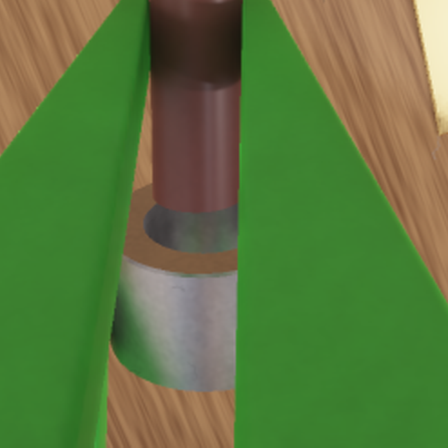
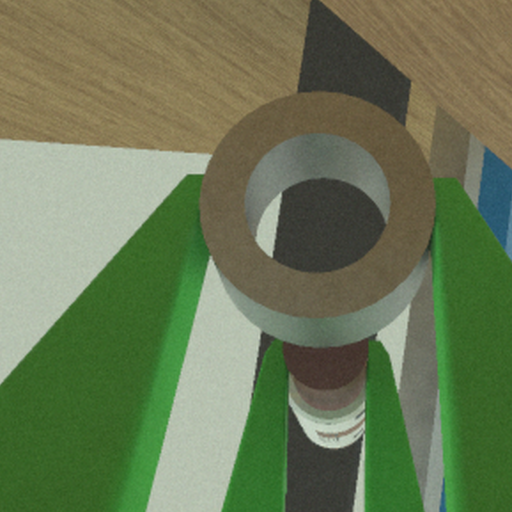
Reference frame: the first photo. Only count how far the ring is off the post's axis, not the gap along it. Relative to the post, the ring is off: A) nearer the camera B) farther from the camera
B

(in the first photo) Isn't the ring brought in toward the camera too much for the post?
No

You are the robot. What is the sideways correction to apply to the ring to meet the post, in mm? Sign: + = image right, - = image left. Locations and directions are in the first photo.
-1 mm

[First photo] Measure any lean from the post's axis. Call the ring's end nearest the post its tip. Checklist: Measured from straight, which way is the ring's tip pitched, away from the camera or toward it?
The tip is pitched 5.1° toward the camera.

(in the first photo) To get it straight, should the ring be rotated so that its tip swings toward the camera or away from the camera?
Away from the camera

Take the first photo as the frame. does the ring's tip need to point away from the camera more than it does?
yes
